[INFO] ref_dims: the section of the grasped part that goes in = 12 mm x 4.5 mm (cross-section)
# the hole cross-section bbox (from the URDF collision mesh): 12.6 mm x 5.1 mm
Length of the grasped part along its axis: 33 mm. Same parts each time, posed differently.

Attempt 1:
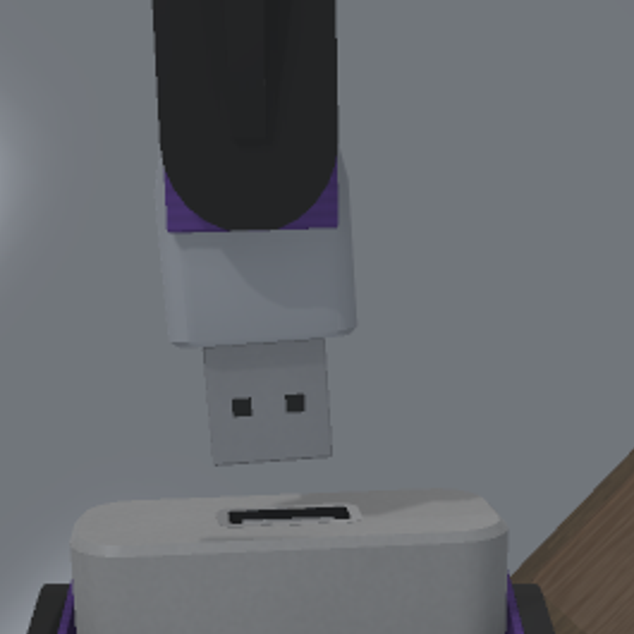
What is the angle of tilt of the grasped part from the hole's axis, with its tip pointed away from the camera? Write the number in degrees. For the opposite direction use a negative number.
-2

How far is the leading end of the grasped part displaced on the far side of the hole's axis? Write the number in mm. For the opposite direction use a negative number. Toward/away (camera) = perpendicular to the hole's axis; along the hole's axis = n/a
-2
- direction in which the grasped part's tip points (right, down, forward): [0.07, 0.96, 0.27]
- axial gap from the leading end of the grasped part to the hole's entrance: 7 mm

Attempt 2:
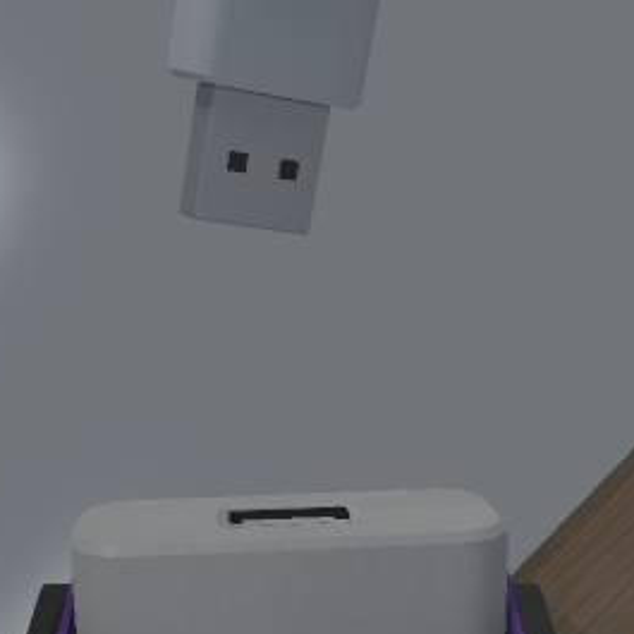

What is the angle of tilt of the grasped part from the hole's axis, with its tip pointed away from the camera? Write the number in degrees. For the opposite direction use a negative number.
2

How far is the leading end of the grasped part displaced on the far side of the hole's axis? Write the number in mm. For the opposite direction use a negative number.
-2
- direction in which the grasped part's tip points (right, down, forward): [-0.17, 0.93, 0.33]
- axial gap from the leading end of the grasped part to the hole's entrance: 30 mm

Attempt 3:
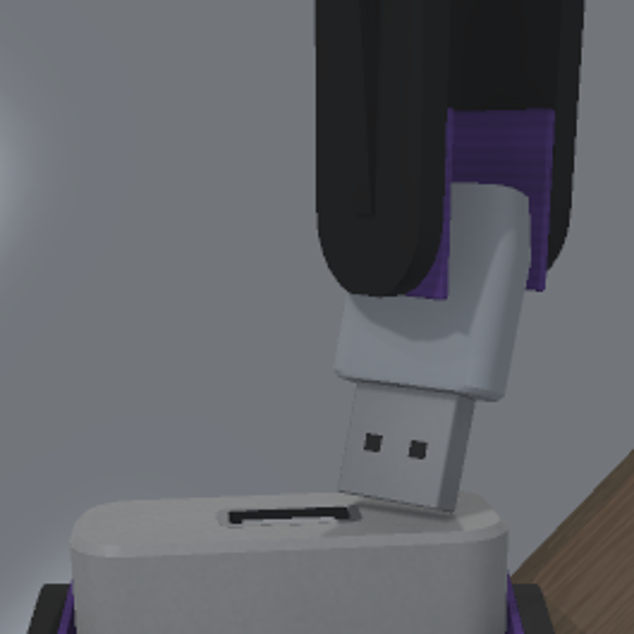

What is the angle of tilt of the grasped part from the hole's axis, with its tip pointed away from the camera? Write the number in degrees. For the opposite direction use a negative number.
-14

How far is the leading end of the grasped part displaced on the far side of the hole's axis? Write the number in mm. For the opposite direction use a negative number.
1
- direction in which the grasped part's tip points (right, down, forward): [-0.18, 0.98, 0.07]
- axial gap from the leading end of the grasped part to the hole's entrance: 1 mm
